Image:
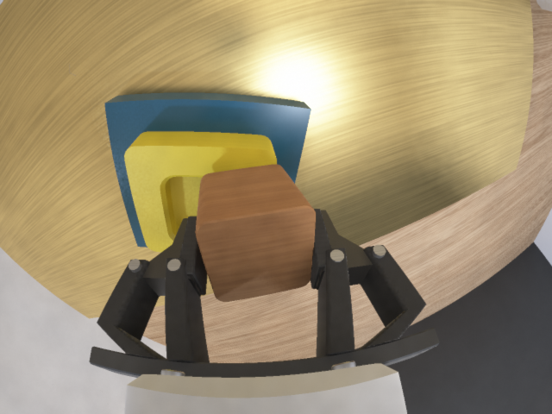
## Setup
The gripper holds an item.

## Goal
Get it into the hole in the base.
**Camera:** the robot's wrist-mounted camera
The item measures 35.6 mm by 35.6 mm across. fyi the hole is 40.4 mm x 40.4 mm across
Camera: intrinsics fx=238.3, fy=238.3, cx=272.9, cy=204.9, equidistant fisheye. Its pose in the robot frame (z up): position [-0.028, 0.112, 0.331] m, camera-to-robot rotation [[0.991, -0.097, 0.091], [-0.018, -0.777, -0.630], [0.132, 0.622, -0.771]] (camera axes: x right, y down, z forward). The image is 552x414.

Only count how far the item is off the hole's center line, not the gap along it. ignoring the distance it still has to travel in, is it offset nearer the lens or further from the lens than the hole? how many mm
nearer the lens, 11 mm
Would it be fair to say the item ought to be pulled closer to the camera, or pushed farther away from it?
pushed
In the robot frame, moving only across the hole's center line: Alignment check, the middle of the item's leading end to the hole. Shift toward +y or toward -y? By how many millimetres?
8 mm -y
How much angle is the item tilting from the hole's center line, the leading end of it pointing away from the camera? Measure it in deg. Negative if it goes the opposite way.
10
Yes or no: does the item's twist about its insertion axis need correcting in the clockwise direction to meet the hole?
Yes
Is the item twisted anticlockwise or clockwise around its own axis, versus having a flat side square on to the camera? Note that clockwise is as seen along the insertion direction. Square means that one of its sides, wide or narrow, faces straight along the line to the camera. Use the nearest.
clockwise
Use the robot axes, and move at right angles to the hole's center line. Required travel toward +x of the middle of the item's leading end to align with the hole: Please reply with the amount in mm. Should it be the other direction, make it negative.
-19
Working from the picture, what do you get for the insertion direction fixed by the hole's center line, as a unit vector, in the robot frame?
[0.00, 0.00, -1.00]
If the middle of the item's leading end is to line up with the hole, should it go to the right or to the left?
left
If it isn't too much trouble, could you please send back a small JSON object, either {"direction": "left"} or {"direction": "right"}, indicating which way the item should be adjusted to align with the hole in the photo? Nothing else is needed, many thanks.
{"direction": "left"}
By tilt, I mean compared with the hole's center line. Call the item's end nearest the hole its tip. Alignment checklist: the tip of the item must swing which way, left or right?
right
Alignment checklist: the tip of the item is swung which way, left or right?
left
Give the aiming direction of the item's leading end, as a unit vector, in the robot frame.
[-0.10, -0.16, -0.98]
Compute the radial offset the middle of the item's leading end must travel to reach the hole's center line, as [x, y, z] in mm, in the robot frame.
[-19.2, -7.9, 0.0]
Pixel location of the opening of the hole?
(207, 214)
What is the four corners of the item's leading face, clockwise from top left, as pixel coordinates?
(200, 175), (282, 163), (284, 230), (214, 242)
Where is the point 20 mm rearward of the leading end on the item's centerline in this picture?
(252, 231)
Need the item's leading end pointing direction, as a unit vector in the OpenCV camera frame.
[-0.23, -0.48, 0.85]
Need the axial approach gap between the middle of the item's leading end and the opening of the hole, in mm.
5
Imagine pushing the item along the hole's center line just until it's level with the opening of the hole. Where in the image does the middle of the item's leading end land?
(245, 198)
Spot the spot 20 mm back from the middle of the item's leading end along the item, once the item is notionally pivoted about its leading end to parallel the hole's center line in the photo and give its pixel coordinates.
(248, 238)
